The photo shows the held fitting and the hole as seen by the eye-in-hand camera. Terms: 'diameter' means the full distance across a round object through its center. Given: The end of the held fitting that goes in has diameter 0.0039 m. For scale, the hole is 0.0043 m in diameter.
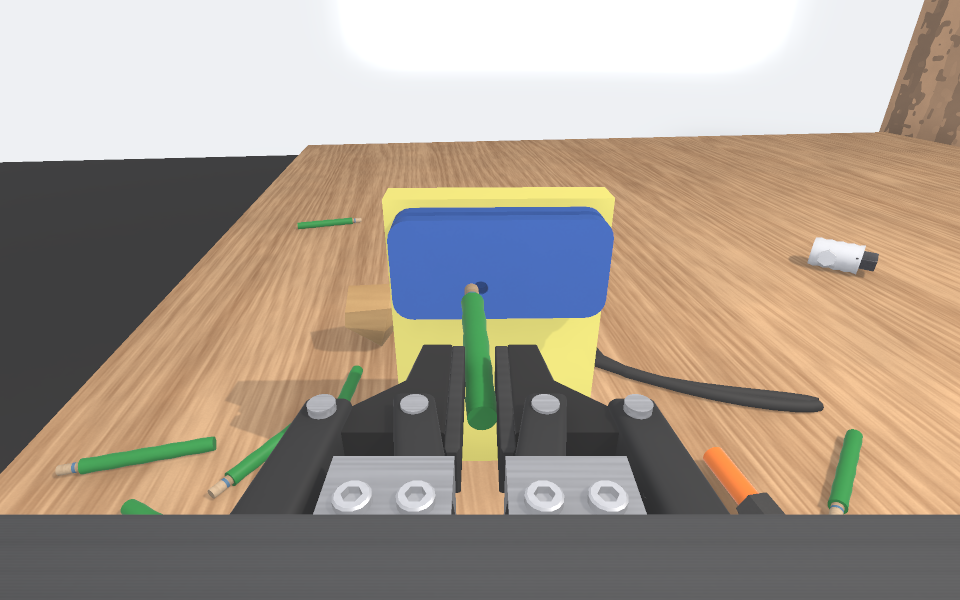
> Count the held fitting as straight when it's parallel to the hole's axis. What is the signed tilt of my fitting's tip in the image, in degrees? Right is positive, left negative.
-2°

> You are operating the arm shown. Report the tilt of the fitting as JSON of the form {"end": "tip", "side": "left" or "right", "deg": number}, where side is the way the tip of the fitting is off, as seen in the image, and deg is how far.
{"end": "tip", "side": "left", "deg": 2}

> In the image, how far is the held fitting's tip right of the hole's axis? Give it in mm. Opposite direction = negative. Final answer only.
-3

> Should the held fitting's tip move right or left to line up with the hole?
right

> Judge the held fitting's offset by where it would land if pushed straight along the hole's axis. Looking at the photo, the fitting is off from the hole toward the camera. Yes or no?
Yes

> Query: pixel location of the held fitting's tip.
x=471, y=289

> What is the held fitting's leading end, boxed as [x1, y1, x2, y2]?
[464, 283, 478, 295]

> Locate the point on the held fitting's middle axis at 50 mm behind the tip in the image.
x=481, y=405

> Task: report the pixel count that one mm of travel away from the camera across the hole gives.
3.0

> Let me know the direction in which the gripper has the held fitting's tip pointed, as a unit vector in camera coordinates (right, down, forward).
[-0.05, -0.46, 0.89]

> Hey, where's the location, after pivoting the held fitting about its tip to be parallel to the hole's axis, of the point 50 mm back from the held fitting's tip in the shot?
x=473, y=405

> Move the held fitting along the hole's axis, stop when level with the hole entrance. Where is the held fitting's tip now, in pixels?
x=471, y=276
